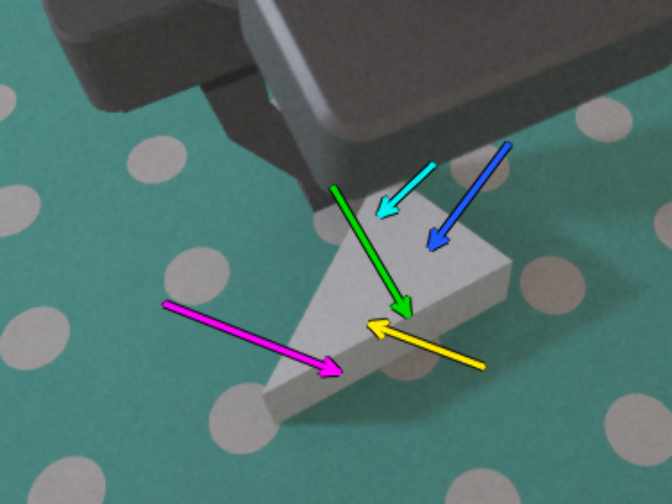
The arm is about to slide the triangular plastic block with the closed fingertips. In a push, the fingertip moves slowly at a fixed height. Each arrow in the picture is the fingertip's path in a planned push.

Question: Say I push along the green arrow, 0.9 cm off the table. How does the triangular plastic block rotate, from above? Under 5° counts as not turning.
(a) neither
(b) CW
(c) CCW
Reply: b
